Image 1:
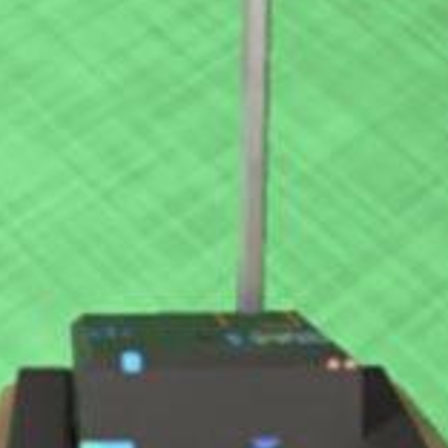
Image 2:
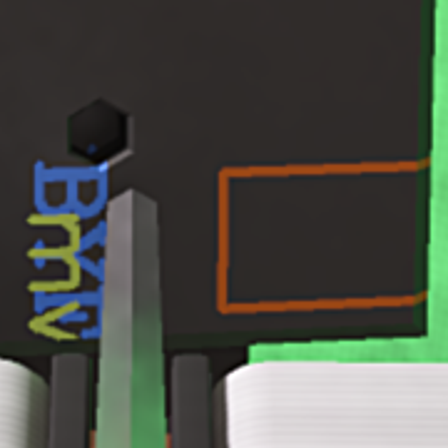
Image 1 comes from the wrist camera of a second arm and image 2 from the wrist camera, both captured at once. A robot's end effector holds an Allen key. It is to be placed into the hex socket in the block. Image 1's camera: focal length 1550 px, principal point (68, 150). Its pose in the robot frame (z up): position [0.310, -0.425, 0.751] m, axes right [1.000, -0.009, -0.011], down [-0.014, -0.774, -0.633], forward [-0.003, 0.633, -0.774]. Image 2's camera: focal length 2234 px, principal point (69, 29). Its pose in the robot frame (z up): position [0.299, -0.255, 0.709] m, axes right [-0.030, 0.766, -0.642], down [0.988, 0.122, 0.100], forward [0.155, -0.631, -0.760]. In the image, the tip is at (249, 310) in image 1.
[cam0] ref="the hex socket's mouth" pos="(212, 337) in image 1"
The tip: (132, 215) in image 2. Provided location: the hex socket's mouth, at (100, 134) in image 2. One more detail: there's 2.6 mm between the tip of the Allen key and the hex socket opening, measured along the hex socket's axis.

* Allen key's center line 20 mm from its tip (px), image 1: (253, 129)
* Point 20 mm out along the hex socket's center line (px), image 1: (210, 151)
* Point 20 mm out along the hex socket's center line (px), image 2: (165, 216)
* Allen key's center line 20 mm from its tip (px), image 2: (131, 315)
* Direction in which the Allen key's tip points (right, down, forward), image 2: [0.03, -0.16, 0.99]
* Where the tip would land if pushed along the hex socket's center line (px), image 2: (124, 204)
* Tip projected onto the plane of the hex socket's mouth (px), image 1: (250, 334)
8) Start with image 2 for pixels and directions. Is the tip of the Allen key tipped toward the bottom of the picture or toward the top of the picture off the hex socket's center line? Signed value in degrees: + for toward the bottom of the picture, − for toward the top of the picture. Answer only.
0
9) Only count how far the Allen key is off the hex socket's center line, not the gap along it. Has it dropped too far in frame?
Yes
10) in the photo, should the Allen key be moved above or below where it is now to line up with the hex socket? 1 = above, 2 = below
1
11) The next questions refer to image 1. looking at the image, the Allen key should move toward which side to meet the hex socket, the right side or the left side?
the left side
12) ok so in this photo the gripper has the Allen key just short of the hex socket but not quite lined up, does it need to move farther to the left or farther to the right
farther to the left
